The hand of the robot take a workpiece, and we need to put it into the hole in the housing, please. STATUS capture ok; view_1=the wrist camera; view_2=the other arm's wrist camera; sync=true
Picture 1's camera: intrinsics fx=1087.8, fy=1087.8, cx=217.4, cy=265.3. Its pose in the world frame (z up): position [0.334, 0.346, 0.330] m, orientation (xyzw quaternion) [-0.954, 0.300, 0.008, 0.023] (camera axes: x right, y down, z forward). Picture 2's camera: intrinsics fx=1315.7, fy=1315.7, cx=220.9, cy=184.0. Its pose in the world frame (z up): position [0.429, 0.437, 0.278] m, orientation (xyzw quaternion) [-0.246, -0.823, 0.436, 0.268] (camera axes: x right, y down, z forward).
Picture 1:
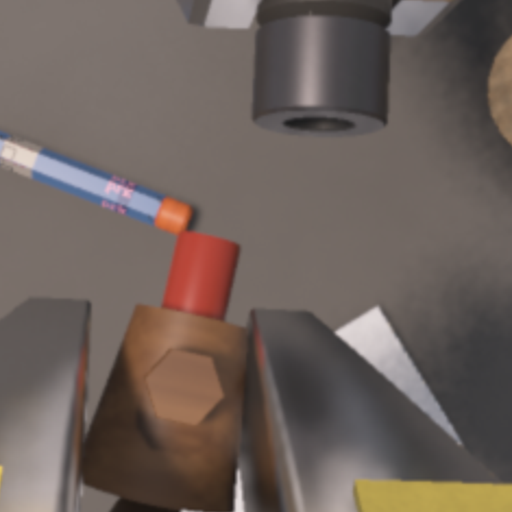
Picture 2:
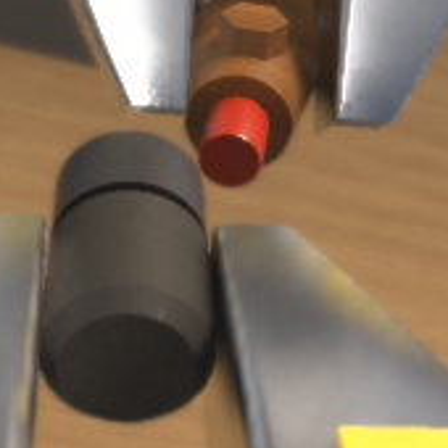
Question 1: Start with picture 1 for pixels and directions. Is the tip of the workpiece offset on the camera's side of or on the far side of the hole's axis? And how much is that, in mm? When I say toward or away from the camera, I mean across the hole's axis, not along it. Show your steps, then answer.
Picture 1: tip at x=210, y=238, hole at x=319, y=124
Picture 2: tip at x=229, y=161, hole at x=129, y=192
Let g be the gap along the axis, d the offset away from picture 1's camera, and s the offset to the right in picture 1
s ≈ -11.1 mm
In picture 1 it looks 12.5 mm out along the axis: 0.98 g + 0.2 d + 0.01 s = 12.5
In picture 2 it looks 3.5 mm out along the axis: 0.53 g - 0.83 d + 0.16 s = 3.5
Solving: g = 12.5 mm, d = 1.6 mm
Answer: 1.6 mm to the far side
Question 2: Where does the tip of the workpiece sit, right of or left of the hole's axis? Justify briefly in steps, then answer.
Tip at x=210, y=238, hole at x=319, y=124
Gap along the axis ≈ 12.5 mm
Pushed straight in, it lands at x=215, y=123
Its miss has a component of 103.5 px left
Scale that way ≈ 9.35 px/mm
Offset = 103.5 / 9.35 = 11.1 mm
Answer: left
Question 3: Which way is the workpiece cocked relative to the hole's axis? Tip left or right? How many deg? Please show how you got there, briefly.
Tip at x=210, y=238
20 mm back along its center line: x=168, y=422
If it were straight, that would be at x=201, y=426
The difference has a component of 32.1 px left
At about 9.44 px/mm, that's 32.1 / 9.44 = 3.4 mm
Its tail end leans asin(3.4 / 20) = 10° that way, so its tip points right
Answer: 10° right
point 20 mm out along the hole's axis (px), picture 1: x=311, y=312
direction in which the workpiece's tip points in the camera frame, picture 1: [0.22, -0.97, 0.08]
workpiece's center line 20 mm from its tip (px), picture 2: x=248, y=79
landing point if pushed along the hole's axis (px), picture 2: x=236, y=226
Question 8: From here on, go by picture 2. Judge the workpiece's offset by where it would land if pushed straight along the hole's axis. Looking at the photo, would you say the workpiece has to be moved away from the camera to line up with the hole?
No
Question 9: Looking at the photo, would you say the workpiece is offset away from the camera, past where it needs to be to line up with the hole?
Yes
